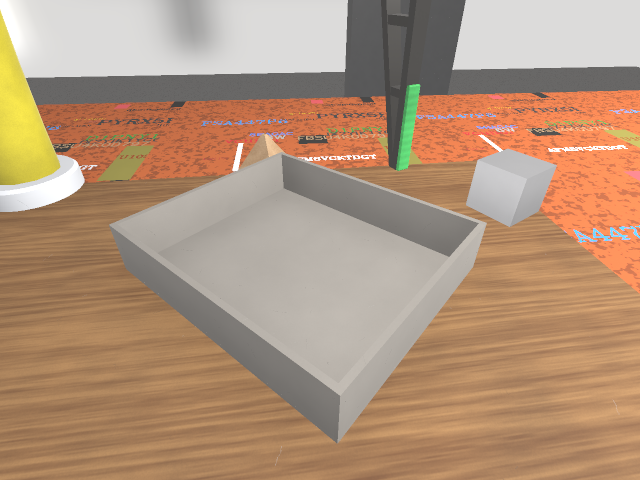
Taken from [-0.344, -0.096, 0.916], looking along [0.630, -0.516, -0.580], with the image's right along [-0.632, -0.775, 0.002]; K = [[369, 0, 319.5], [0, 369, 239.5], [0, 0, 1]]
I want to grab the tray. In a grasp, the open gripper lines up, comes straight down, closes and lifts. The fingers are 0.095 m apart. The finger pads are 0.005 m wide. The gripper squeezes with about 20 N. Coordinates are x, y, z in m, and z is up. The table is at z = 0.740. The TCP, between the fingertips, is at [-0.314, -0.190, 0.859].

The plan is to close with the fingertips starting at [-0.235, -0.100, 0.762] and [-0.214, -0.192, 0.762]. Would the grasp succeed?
Yes.
